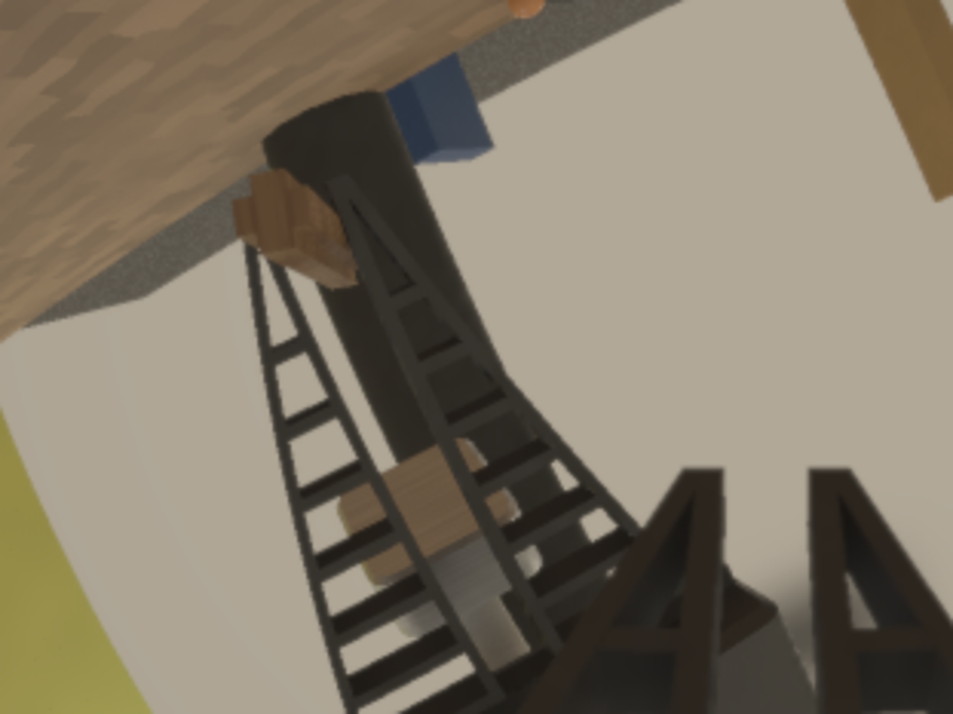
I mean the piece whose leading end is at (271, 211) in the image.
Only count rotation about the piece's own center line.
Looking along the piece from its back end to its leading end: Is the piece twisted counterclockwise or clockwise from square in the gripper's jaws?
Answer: Counterclockwise

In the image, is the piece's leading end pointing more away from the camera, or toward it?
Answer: Toward
